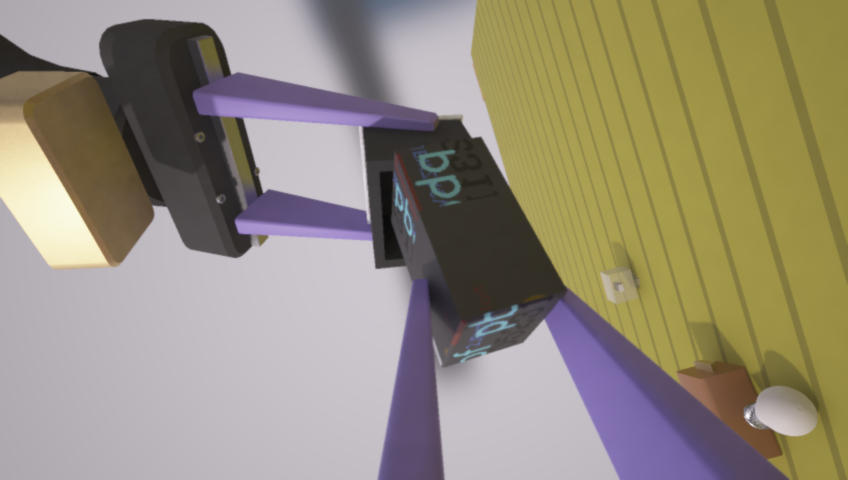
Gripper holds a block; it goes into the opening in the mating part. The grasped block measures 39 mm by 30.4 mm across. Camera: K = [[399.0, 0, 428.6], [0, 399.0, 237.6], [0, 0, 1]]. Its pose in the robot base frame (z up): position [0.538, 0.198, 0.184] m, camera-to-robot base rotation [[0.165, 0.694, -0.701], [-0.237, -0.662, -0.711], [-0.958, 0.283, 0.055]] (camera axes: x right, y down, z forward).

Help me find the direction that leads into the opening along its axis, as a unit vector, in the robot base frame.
[-0.99, -0.12, 0.04]
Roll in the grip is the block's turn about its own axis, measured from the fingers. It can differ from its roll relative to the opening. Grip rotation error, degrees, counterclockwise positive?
-5.6°
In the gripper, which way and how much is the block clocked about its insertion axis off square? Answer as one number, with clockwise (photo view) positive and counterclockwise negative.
5.6°
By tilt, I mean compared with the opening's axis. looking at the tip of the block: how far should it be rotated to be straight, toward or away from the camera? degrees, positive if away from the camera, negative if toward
+21.6°
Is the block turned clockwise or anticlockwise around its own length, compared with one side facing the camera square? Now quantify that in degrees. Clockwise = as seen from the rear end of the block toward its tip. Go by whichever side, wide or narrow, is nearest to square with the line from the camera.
Clockwise, 21.4 degrees
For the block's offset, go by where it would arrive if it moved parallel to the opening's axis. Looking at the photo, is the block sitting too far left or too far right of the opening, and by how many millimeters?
Too far right, 7.0 mm
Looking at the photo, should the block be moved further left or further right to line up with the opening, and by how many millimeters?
Further left, 7.0 mm
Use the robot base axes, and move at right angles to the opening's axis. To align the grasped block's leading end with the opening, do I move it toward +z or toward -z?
+z
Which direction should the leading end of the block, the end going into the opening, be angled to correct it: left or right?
right
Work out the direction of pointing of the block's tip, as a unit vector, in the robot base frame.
[-0.96, 0.25, 0.10]
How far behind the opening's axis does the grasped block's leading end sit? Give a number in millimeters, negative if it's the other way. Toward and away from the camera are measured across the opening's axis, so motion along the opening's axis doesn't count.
-21.1
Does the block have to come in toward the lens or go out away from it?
out
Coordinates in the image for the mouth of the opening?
[424, 216]
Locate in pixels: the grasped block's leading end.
[432, 181]
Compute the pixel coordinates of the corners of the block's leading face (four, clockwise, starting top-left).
[396, 149], [477, 136], [459, 205], [392, 218]
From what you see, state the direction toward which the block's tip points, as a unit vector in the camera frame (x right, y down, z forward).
[-0.31, -0.81, 0.50]
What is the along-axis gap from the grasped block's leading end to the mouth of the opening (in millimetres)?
10.0 mm
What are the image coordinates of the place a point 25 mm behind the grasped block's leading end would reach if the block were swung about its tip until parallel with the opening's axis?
[446, 218]
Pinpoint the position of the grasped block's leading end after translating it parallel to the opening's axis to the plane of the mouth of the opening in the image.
[427, 168]
